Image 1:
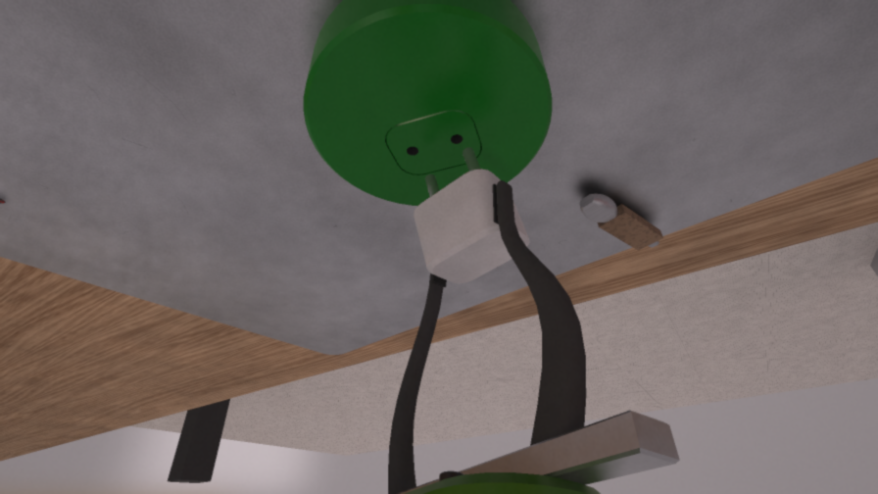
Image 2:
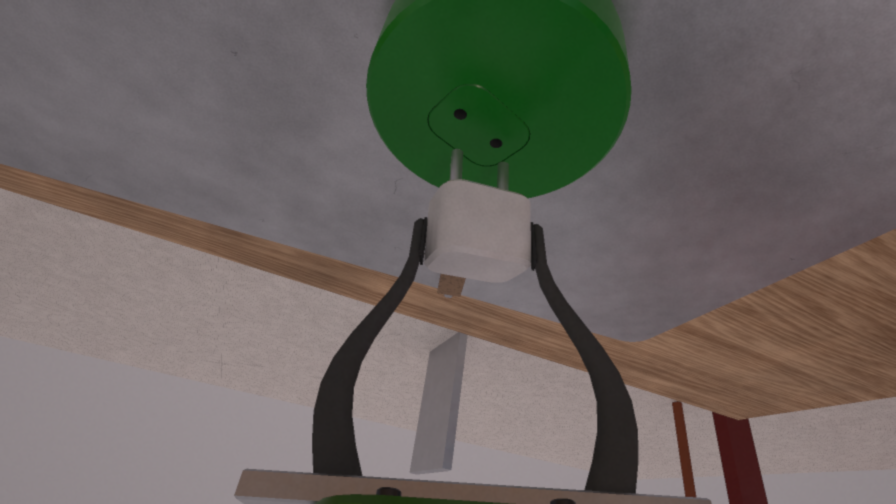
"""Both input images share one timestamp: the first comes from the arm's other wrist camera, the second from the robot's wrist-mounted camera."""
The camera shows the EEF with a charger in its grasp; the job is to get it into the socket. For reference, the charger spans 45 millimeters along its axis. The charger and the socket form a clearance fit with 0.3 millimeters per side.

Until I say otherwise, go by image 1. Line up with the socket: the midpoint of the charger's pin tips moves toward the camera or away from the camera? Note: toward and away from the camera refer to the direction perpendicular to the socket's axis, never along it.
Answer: Toward
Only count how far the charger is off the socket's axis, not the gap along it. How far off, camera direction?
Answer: 1.0 mm too far from the camera.
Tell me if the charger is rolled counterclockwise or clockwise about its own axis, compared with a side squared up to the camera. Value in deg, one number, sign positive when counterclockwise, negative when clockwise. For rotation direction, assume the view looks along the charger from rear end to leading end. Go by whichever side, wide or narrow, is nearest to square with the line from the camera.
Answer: 23
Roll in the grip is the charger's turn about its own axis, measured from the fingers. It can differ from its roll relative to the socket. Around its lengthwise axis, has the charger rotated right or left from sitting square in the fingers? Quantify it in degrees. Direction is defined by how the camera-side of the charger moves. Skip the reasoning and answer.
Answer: Right, 21°
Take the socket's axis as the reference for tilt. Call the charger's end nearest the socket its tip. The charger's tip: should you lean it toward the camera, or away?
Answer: away
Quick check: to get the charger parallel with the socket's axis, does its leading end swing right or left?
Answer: Right
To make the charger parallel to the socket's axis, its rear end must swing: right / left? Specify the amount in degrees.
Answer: Left, 12°
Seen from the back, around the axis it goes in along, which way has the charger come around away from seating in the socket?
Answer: Counterclockwise
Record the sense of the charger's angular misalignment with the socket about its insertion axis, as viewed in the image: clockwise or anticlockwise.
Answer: anticlockwise
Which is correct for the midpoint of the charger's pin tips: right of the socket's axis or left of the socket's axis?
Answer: Right
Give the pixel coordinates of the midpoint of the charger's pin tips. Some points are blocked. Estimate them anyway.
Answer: (448, 164)
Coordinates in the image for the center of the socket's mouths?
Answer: (434, 145)
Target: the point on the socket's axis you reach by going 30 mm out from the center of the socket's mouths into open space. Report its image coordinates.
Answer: (436, 202)
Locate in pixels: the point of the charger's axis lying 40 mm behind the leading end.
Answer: (476, 247)
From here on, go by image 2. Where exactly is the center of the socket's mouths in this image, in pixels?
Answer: (478, 129)
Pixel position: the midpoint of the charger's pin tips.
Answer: (480, 157)
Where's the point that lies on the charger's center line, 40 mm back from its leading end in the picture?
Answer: (477, 255)
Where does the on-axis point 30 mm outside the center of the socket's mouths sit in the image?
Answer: (470, 187)
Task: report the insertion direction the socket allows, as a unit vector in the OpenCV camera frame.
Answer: [0.13, -0.83, 0.54]
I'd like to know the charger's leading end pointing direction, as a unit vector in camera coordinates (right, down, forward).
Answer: [0.06, -0.93, 0.37]
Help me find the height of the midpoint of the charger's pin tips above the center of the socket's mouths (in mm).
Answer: 9.9 mm
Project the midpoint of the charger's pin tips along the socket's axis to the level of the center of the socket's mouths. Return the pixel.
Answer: (483, 139)
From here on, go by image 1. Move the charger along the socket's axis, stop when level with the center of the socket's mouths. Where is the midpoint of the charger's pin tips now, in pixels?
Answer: (447, 146)
